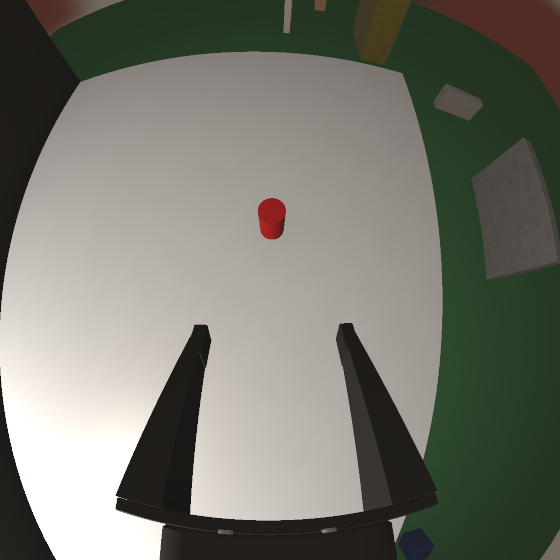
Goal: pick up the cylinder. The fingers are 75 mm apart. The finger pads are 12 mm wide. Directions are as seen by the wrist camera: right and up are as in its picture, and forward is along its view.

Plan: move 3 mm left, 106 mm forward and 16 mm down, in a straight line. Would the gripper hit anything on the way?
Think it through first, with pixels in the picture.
Path of the gripper's tip: (273, 333) to (273, 327)
Height above the table: 148 mm to 41 mm
Nothing is in the way.
Answer: No
